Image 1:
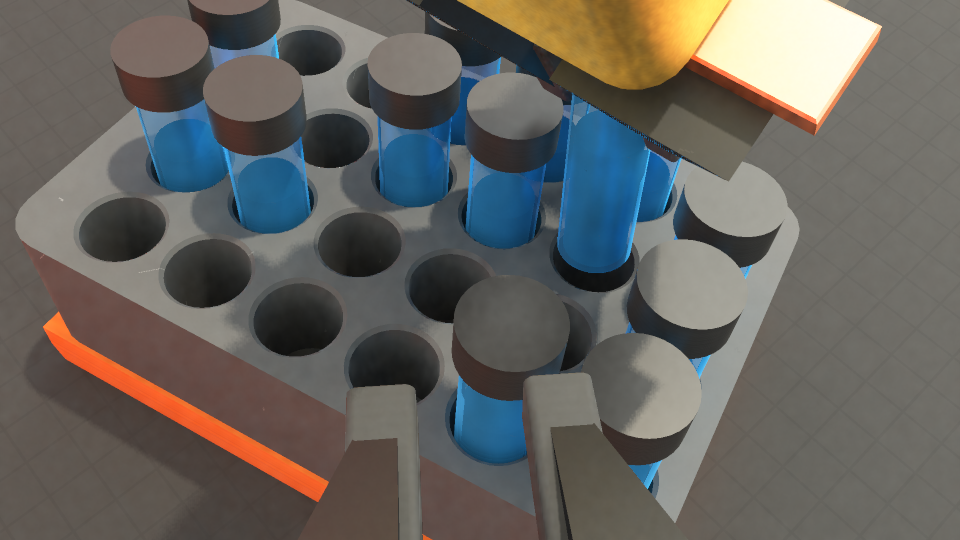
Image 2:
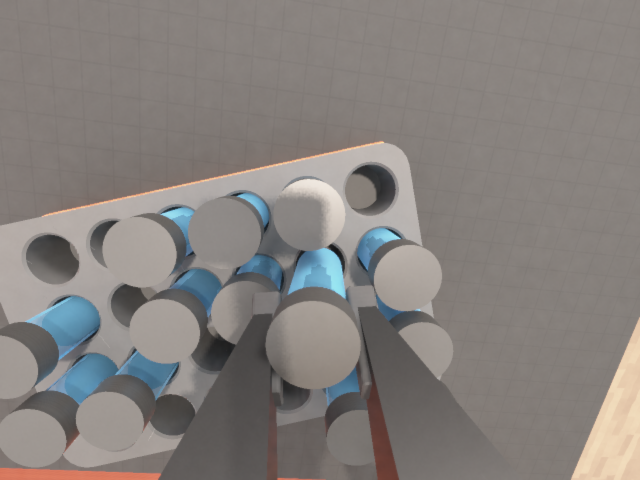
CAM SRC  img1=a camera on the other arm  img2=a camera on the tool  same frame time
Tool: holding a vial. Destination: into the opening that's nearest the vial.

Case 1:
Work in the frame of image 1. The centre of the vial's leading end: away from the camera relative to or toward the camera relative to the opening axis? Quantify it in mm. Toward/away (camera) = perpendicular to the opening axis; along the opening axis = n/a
away, 0.2 mm
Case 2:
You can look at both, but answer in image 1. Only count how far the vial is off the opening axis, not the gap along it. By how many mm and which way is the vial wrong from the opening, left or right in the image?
0.8 mm left
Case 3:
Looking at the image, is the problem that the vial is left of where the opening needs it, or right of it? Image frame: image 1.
It's left of it.
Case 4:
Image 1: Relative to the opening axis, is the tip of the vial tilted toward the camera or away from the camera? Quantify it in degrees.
toward, 2 deg
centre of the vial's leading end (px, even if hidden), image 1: (593, 247)
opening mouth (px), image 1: (594, 256)
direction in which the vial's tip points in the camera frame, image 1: [0.00, 0.64, 0.77]
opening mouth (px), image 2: (320, 266)
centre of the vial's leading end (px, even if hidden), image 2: (319, 268)
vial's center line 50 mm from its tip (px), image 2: (316, 308)
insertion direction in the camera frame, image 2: [-0.05, -0.19, 0.98]
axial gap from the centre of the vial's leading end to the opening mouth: 3.6 mm
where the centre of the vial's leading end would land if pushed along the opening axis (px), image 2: (318, 266)
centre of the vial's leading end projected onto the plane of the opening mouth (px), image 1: (591, 255)
